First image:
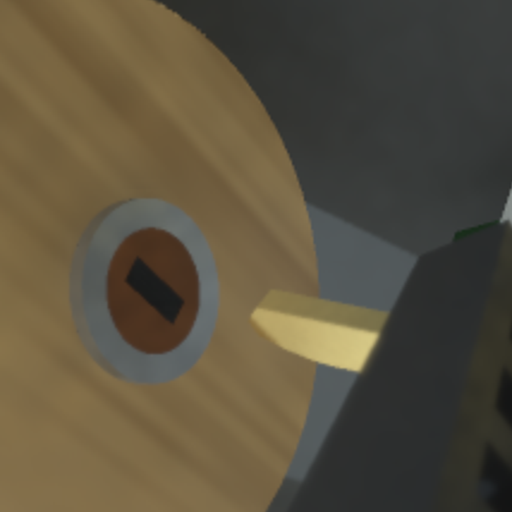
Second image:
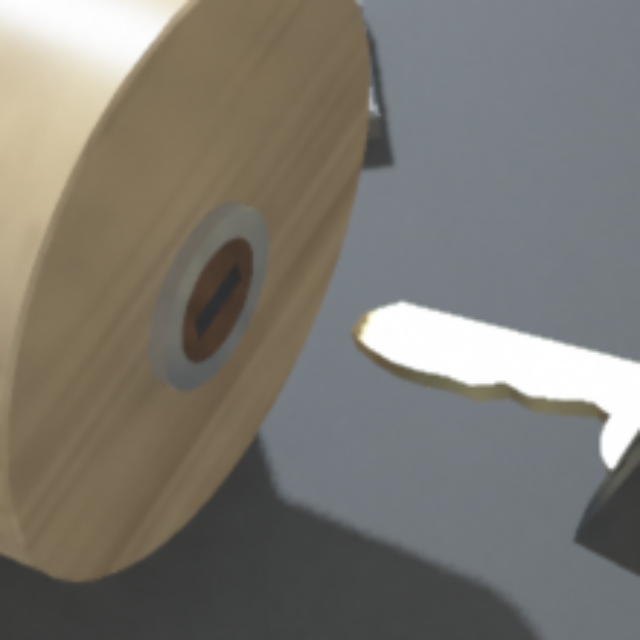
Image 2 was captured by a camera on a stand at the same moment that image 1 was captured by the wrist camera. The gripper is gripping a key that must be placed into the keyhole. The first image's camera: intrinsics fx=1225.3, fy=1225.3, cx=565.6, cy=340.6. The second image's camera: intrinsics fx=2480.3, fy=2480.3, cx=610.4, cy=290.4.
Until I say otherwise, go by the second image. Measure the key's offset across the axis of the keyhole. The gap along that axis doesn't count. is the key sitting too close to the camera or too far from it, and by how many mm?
too close to the camera, 3 mm
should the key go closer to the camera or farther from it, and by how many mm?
farther from the camera, 3 mm
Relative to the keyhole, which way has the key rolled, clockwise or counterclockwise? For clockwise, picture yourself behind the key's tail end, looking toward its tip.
clockwise
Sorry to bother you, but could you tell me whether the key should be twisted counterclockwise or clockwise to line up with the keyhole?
Counterclockwise
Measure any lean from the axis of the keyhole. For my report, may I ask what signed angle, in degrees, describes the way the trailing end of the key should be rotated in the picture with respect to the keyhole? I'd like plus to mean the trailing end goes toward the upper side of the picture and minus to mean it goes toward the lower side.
-6°
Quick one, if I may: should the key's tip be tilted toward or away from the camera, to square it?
Toward
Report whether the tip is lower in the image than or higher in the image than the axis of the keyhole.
higher
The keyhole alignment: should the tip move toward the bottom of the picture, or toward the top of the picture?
down
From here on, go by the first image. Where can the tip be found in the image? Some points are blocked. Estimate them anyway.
[261, 319]
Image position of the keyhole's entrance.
[155, 291]
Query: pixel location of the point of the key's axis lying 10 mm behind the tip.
[335, 335]
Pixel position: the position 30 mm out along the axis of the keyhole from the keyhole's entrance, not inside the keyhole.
[394, 284]
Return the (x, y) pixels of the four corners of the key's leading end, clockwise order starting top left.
[262, 302], [273, 317], [259, 336], [248, 321]
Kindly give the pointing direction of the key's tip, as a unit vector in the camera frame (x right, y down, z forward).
[-0.83, -0.16, 0.54]
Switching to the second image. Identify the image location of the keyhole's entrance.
[217, 300]
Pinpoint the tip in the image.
[359, 331]
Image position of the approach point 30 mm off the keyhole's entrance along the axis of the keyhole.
[485, 409]
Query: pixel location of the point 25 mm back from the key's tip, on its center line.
[586, 391]
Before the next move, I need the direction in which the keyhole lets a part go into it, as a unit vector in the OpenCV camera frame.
[-0.90, -0.35, 0.26]
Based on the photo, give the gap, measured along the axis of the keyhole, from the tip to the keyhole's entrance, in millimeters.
16 mm
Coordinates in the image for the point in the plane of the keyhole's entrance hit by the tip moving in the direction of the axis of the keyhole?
[213, 272]
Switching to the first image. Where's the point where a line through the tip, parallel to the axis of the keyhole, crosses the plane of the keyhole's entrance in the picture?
[135, 321]
